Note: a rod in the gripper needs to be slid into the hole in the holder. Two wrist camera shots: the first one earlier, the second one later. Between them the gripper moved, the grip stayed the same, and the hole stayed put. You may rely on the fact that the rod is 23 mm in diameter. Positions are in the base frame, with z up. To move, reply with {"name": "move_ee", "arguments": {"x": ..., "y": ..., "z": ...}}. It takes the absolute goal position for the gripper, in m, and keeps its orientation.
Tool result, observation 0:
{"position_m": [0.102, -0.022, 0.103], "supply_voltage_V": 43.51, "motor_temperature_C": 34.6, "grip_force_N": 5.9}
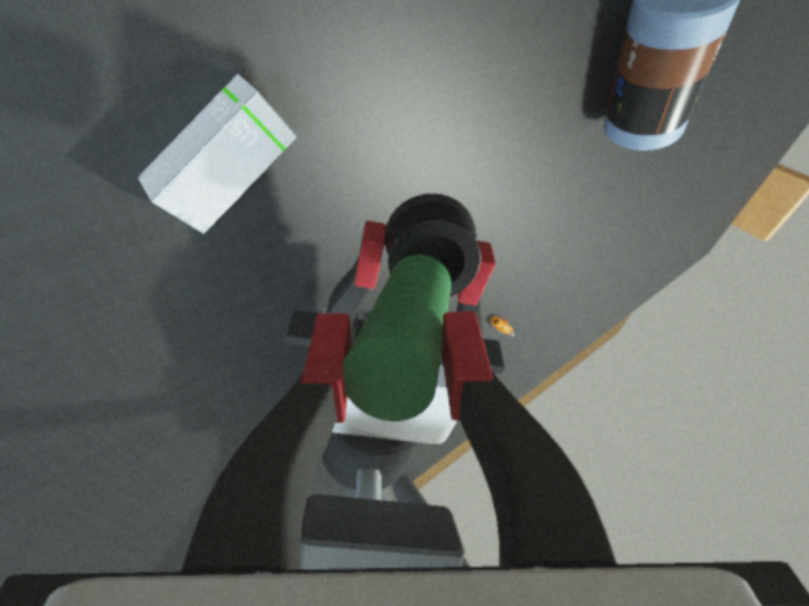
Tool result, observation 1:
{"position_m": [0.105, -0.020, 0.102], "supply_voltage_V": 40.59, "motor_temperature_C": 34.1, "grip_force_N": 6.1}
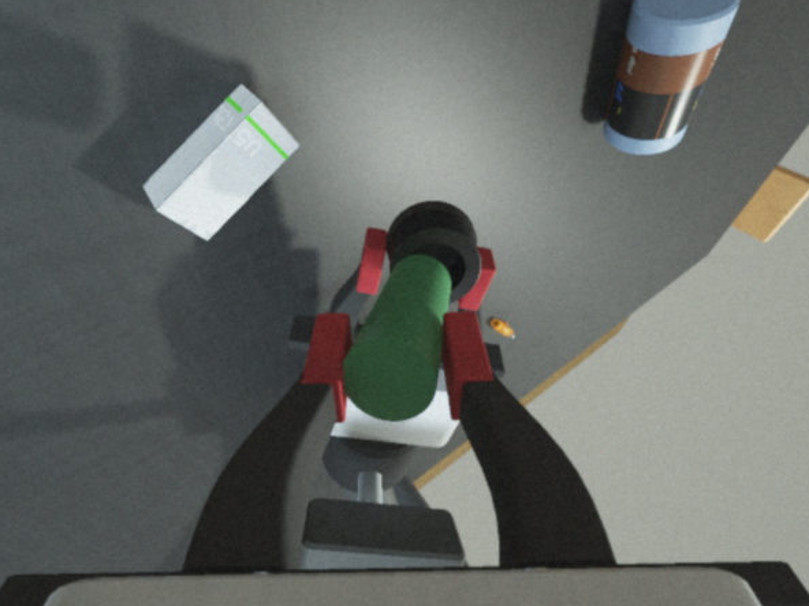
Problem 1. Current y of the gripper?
-0.020 m
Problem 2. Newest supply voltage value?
40.59 V
